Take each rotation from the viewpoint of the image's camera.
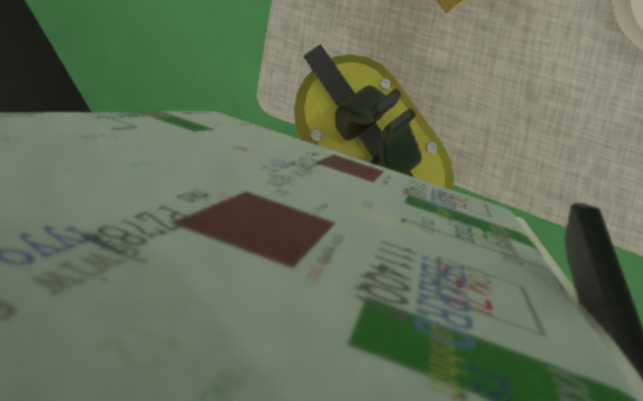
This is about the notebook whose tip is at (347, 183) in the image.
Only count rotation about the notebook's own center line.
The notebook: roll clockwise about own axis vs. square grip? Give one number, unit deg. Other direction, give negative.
17
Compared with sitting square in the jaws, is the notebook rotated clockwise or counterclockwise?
clockwise
